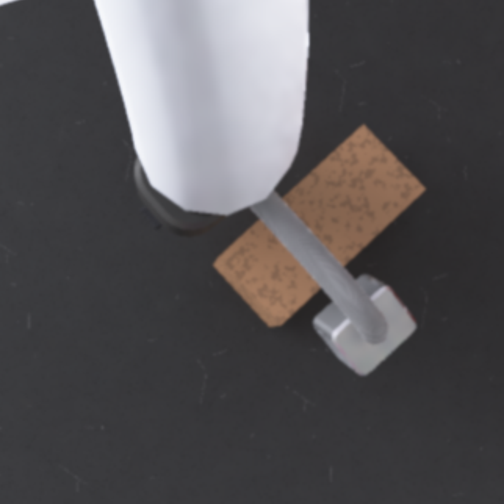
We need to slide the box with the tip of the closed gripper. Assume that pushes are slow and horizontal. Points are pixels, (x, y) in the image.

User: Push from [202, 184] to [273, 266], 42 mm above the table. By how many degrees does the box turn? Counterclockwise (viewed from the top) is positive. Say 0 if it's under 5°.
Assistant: 25
